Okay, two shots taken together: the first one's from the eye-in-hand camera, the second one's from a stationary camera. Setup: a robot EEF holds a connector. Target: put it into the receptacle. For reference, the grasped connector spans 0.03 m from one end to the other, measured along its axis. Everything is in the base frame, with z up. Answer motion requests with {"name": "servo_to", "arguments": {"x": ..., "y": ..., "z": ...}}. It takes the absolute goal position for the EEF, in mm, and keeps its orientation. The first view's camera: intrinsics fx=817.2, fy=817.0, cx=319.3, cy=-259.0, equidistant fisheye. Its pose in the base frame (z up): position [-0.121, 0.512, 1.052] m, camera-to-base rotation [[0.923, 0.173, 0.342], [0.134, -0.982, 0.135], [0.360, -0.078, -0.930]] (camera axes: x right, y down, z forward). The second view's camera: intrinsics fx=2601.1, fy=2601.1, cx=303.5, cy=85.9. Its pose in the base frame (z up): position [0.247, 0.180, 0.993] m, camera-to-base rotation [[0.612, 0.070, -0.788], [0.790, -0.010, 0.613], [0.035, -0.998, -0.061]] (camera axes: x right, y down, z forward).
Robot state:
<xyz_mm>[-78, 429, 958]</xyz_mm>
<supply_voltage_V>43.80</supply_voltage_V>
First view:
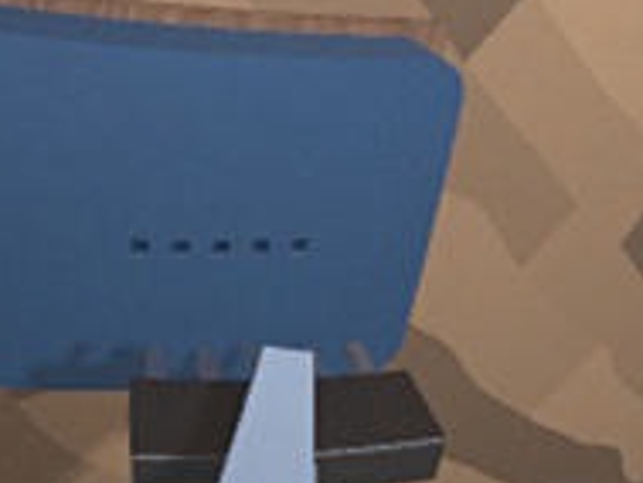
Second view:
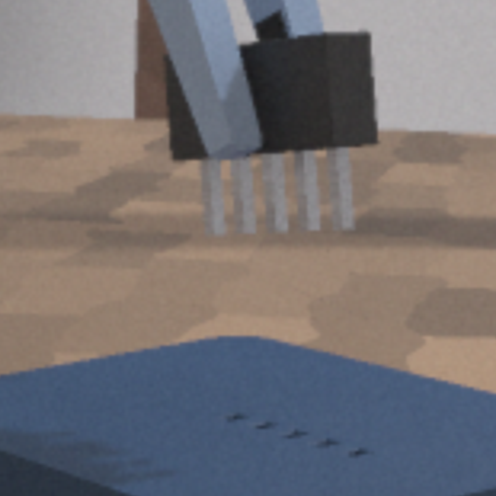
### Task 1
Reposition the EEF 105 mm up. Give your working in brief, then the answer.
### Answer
Now at [-78, 429, 958]
Move by [0, 0, 105]
x: -78 + 0 = -78
y: 429 + 0 = 429
z: 958 + 105 = 1063
So: {"name": "servo_to", "arguments": {"x": -78, "y": 429, "z": 1063}}
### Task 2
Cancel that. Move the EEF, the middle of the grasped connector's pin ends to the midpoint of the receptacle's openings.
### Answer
{"name": "servo_to", "arguments": {"x": -75, "y": 431, "z": 926}}
